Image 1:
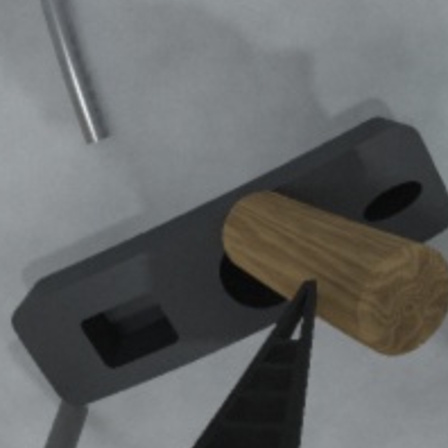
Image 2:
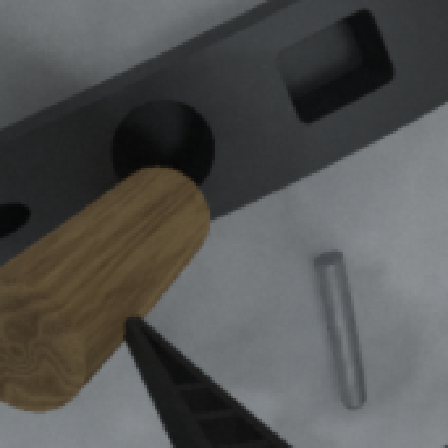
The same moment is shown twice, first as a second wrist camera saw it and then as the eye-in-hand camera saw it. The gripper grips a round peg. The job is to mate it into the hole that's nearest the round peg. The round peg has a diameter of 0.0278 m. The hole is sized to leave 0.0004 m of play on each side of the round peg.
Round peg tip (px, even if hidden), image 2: (162, 214)
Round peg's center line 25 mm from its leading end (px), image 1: (296, 249)
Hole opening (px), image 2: (163, 151)
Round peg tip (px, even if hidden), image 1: (259, 230)
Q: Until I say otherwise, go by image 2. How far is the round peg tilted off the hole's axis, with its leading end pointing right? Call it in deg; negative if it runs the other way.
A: 21
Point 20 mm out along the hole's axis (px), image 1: (266, 292)
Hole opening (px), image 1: (260, 271)
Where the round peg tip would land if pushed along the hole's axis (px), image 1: (257, 227)
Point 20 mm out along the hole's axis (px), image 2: (165, 172)
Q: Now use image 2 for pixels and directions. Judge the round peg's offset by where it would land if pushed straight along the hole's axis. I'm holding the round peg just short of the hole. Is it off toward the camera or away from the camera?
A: It's off away from the camera.
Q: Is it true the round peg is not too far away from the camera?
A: No
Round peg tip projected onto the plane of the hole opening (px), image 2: (162, 209)
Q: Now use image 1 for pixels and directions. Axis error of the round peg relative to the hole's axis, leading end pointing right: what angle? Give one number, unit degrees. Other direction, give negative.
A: -20
